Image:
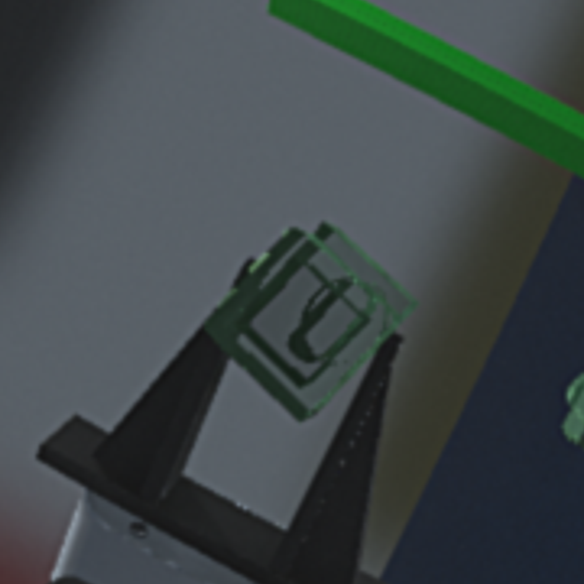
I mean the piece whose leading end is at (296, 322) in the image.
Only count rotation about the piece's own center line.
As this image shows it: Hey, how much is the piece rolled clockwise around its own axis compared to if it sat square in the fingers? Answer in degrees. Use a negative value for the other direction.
15
